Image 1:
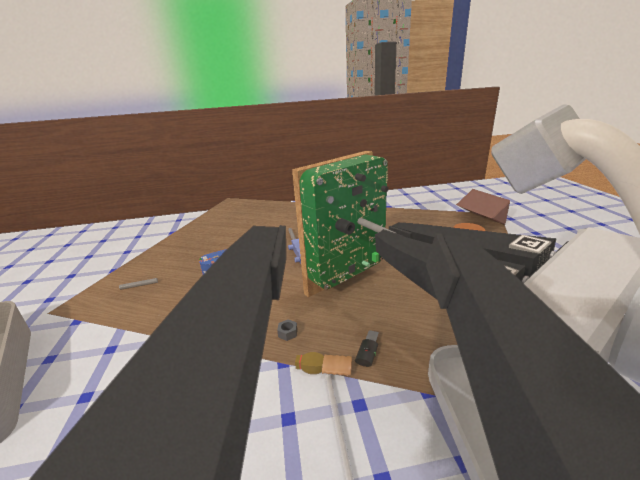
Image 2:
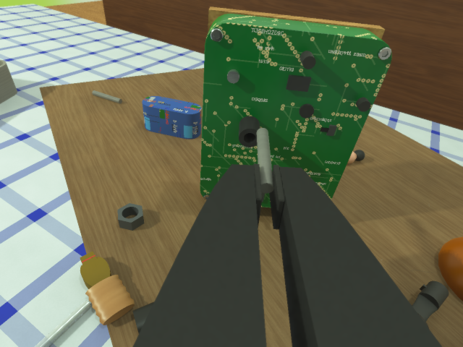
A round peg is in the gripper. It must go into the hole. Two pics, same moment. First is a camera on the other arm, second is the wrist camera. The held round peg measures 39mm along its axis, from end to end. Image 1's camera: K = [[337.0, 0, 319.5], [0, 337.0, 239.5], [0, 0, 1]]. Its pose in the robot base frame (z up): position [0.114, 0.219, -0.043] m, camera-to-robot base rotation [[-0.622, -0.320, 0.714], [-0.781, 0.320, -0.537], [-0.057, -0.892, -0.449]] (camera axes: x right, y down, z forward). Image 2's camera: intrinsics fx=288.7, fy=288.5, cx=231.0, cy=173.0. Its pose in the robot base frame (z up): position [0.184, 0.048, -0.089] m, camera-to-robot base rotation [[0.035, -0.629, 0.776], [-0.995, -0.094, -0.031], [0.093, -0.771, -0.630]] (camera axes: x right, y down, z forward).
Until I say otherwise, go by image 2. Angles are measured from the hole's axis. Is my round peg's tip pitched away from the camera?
No.
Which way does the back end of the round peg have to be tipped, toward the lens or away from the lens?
Toward the lens
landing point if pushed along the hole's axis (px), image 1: x=354, y=218
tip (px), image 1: x=360, y=220
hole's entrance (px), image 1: x=350, y=228
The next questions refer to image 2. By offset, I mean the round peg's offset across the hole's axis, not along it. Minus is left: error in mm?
7 mm
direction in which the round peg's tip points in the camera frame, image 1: [-0.62, -0.35, 0.70]
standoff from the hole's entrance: 7 mm
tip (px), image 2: x=262, y=132
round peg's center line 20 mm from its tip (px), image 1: x=377, y=228
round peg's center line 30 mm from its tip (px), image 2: x=265, y=173
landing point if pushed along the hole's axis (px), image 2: x=261, y=125
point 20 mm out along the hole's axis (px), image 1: x=366, y=235
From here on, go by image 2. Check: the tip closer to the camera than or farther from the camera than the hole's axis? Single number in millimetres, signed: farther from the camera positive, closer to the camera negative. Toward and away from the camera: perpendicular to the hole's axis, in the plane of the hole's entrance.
-7
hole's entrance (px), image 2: x=249, y=138
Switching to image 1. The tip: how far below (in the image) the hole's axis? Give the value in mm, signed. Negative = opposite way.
-10
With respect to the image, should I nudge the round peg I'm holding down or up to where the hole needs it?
down
